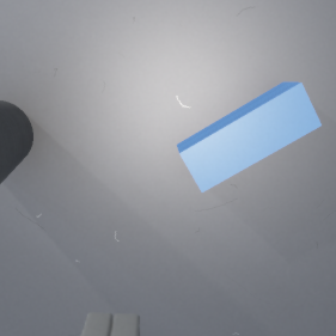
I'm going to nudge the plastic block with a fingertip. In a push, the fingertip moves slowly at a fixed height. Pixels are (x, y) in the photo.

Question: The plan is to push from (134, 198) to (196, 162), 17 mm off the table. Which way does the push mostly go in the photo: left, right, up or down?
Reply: right

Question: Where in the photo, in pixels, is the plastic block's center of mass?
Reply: (243, 135)

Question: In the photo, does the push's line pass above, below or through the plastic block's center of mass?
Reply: Through it

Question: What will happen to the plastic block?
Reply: It slides along with almost no turn.
